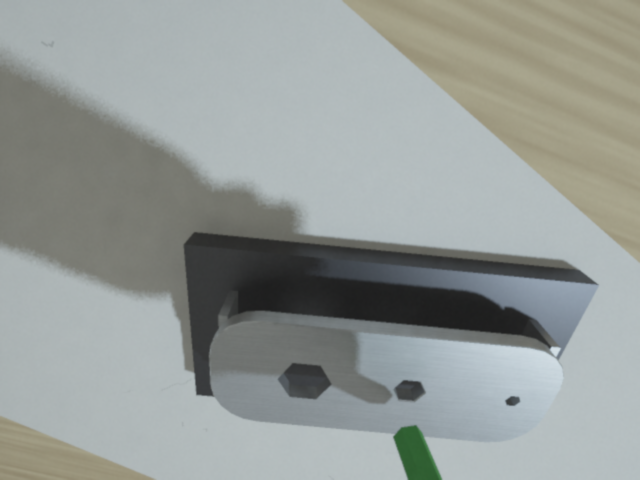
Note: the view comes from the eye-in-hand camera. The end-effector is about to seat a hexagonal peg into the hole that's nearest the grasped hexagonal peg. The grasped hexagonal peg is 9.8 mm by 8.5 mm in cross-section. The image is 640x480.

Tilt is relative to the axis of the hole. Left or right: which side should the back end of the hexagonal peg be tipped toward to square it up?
Left
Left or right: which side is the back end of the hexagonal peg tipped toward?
Right
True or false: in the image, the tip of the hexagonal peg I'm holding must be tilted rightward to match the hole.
True
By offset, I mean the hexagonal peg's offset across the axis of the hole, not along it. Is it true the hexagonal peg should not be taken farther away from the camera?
Yes
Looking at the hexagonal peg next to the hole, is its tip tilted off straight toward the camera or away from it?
Its tip is tilted off toward the camera.
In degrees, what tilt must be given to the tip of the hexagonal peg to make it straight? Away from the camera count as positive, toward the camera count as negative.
+4°
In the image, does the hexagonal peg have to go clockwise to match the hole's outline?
Yes.
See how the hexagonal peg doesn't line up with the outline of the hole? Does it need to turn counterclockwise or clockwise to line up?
clockwise
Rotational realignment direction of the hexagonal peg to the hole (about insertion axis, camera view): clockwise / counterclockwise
clockwise
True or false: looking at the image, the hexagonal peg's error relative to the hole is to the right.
False
